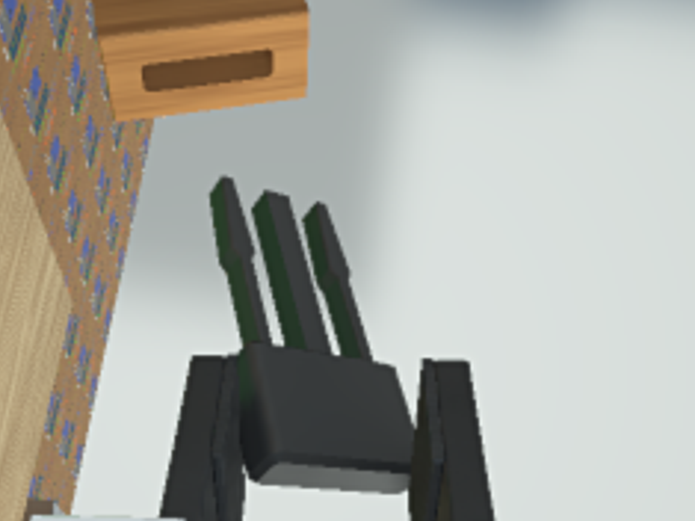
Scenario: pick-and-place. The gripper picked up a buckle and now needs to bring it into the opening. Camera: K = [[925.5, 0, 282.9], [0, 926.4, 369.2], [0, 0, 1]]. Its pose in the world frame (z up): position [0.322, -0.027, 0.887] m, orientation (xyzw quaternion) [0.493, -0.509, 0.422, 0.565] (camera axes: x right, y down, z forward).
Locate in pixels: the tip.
(269, 200)
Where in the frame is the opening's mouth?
(208, 71)
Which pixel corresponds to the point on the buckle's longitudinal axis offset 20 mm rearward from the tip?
(296, 305)
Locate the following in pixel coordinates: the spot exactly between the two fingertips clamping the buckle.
(327, 428)
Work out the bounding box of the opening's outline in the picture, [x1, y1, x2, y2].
[141, 50, 273, 91]
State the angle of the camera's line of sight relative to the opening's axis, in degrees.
41
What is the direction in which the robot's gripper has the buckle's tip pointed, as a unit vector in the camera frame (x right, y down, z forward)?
[-0.20, -0.83, 0.52]
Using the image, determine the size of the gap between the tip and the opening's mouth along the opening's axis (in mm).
29.9
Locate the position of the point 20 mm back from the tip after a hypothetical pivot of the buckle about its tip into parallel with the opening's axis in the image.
(295, 307)
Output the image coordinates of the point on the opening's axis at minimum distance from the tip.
(238, 205)
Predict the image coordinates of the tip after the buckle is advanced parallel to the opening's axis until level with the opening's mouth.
(235, 66)
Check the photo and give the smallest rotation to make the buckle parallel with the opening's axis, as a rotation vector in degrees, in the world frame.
[0, -1, 1]
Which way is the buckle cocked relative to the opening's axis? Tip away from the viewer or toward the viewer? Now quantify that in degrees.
1° away
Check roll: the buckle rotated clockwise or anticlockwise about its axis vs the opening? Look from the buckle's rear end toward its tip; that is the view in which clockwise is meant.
Clockwise
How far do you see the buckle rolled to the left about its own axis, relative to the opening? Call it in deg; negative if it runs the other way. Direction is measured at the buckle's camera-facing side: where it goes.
-31
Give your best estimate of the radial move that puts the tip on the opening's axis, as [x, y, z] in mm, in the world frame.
[-1.3, 0.6, -4.4]
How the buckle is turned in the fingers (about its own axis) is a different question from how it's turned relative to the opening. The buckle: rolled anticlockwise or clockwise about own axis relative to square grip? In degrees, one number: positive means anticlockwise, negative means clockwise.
-33
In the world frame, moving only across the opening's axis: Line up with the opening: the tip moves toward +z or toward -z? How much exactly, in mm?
4.4 mm -z
